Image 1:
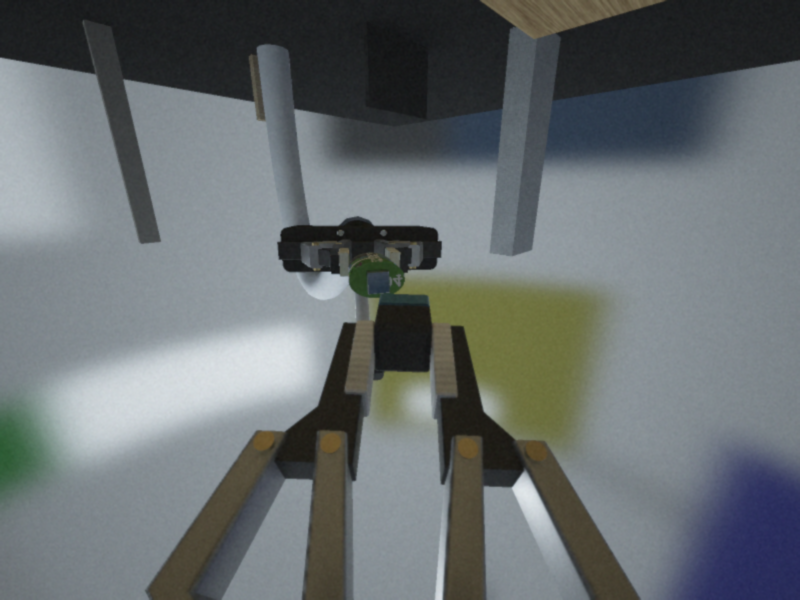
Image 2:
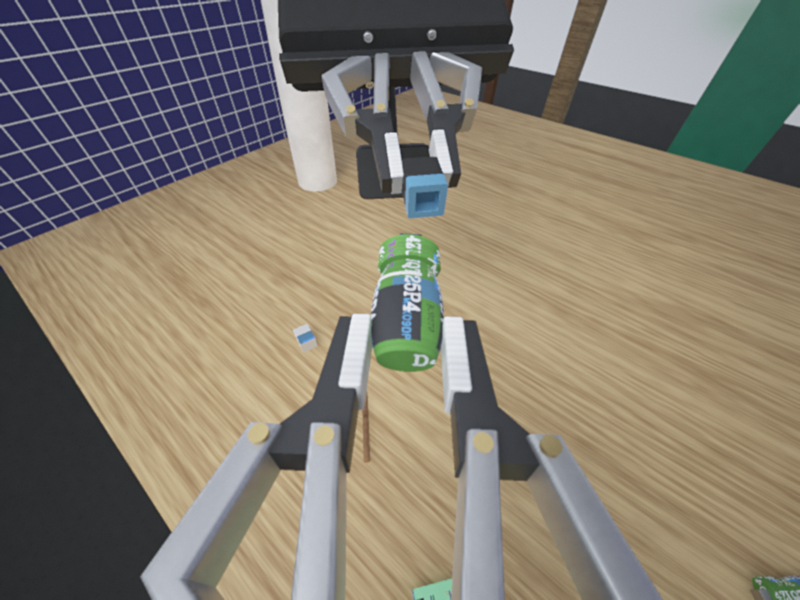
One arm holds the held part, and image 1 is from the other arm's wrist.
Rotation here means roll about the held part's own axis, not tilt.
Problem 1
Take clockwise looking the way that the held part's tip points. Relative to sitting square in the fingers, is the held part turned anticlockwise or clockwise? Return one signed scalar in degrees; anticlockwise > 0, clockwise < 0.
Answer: -3
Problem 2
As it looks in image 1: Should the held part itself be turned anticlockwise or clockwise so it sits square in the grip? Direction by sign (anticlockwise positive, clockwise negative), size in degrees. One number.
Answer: -3
